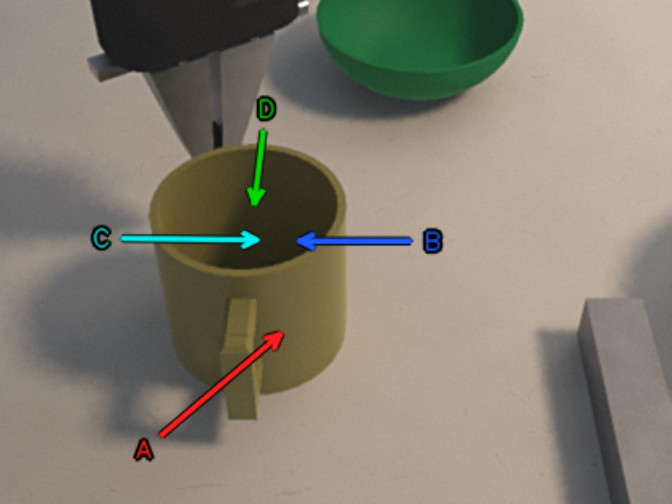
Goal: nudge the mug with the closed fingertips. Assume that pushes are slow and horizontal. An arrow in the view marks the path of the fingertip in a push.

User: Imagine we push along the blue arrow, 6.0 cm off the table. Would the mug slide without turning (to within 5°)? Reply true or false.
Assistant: true

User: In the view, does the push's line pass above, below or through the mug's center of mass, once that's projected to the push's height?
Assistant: Through it

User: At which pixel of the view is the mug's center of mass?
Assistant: (253, 288)

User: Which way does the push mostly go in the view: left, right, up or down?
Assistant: left

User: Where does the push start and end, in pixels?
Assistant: From (409, 241) to (299, 241)
